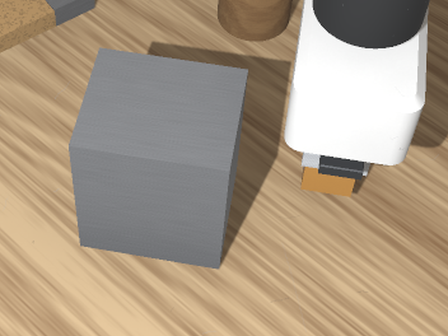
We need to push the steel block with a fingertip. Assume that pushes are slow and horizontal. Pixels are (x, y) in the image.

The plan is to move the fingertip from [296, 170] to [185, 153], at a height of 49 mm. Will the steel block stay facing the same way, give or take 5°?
Yes
